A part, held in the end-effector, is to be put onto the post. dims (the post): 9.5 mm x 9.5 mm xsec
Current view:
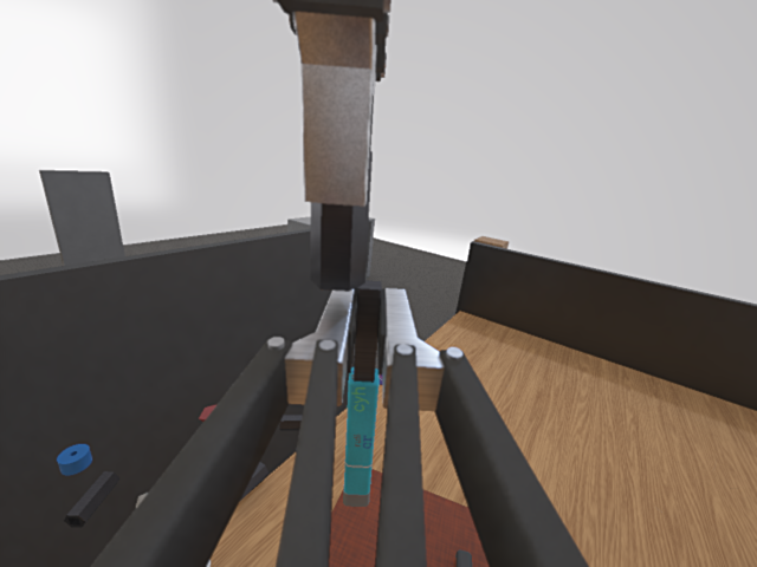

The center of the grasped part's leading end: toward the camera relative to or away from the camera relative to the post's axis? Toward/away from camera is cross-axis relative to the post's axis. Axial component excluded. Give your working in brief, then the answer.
Leading end at (337,282), post at (370,284)
Gap along the axis ≈ 3.0 mm
Pushed straight on, it lands at (337,289)
Its miss has a component of 6.0 px toward the camera
Scale that way ≈ 0.93 px/mm
Offset = 6.0 / 0.93 = 6.5 mm
Answer: Toward

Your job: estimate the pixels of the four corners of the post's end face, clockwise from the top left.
(359,279), (381,281), (381,289), (357,288)

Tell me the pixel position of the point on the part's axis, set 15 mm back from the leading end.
(338,244)

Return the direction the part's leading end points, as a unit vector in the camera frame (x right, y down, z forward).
[-0.07, 0.93, 0.36]

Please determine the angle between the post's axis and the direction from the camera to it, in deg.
69

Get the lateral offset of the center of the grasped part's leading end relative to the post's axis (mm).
14.3
